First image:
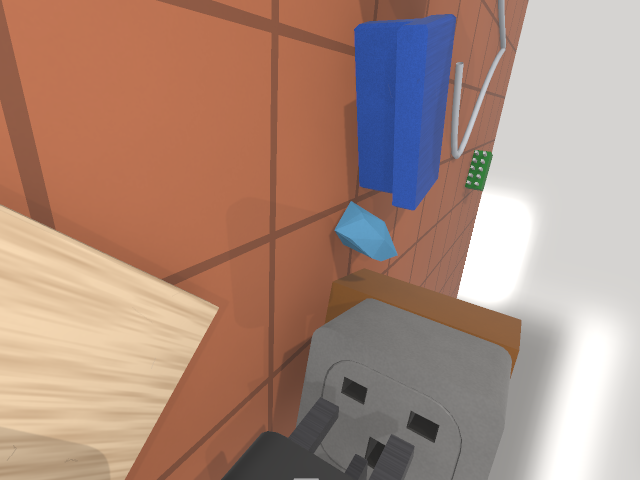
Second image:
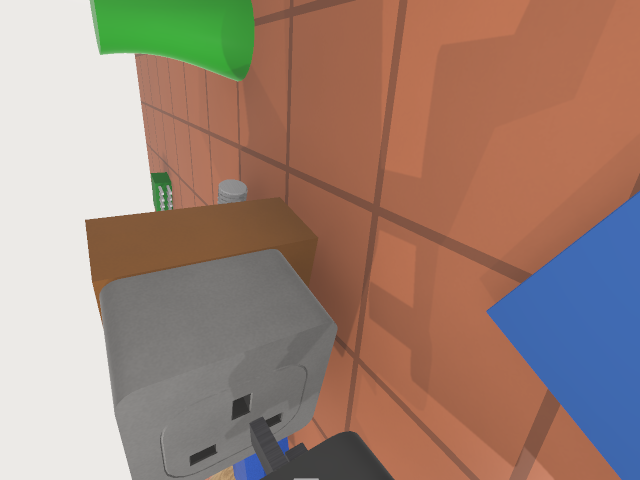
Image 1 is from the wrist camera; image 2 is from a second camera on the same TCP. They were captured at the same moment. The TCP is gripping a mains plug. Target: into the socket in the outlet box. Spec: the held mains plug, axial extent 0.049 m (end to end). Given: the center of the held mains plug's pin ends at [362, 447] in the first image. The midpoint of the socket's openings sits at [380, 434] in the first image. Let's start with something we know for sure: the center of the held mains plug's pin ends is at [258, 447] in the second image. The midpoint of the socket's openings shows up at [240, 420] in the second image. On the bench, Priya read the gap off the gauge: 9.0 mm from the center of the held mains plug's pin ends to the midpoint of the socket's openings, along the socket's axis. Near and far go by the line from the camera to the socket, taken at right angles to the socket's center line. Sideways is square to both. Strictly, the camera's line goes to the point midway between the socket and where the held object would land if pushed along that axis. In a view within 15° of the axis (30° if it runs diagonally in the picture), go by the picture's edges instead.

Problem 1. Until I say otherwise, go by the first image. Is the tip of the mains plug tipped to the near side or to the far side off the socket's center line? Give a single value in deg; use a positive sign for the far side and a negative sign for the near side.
-13

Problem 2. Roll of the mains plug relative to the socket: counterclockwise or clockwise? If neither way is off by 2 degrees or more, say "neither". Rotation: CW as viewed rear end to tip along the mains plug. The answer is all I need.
counterclockwise
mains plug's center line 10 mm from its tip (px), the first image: [346, 477]
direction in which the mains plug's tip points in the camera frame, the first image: [0.54, -0.32, 0.78]
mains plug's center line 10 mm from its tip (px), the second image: [273, 477]
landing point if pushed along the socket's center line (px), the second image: [246, 419]
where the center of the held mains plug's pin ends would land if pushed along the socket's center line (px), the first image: [375, 429]

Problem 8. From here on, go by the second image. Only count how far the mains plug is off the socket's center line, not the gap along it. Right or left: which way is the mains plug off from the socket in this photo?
It's off to the right.
